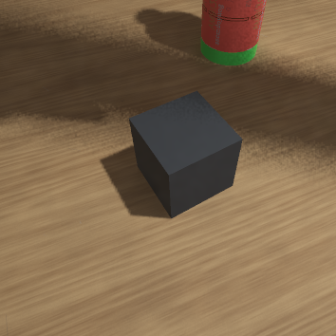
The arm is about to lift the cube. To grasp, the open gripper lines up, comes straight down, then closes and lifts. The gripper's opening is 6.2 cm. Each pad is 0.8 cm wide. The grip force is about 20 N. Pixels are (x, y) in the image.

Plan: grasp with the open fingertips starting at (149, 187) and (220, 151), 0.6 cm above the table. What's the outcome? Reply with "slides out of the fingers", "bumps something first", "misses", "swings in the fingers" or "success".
success
